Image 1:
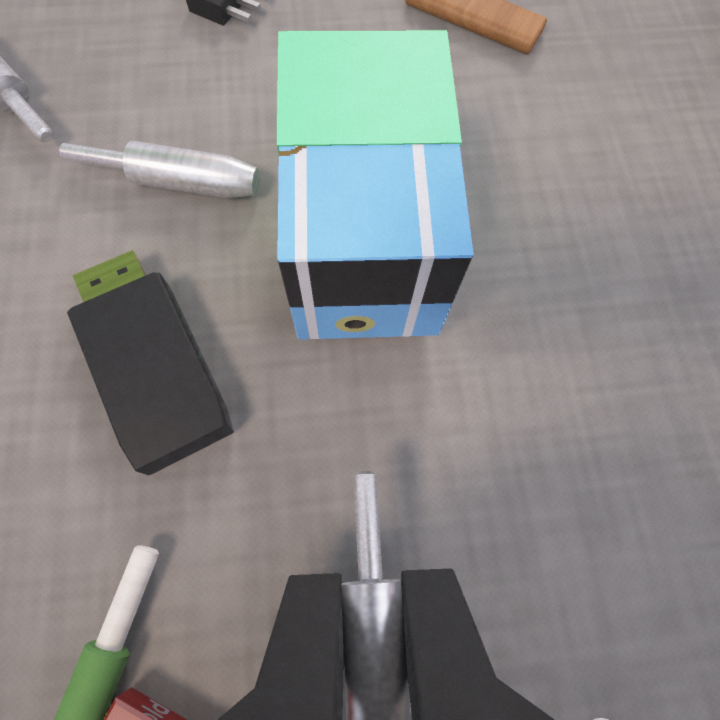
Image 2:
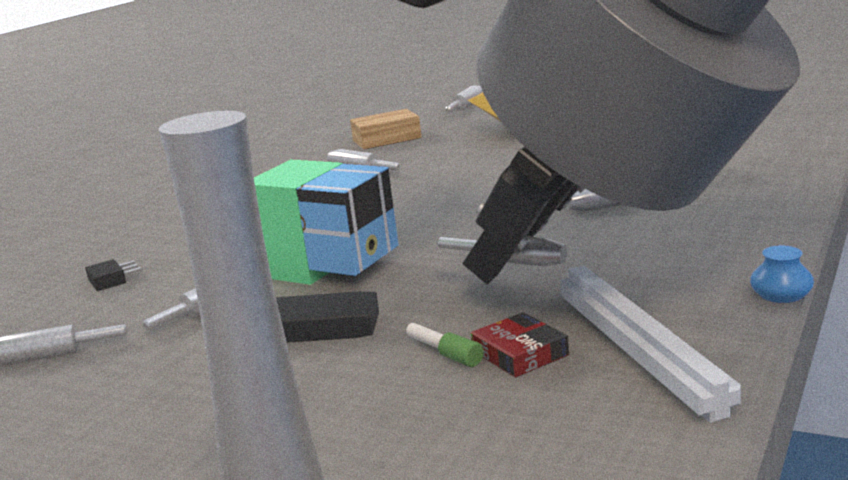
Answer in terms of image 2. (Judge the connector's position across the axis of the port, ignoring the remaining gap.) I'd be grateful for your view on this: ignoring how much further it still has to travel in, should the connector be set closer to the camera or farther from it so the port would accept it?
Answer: farther
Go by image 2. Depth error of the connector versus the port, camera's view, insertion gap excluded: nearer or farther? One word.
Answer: nearer
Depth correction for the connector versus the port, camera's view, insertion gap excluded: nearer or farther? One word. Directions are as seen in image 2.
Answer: farther
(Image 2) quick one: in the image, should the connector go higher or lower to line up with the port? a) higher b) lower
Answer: b
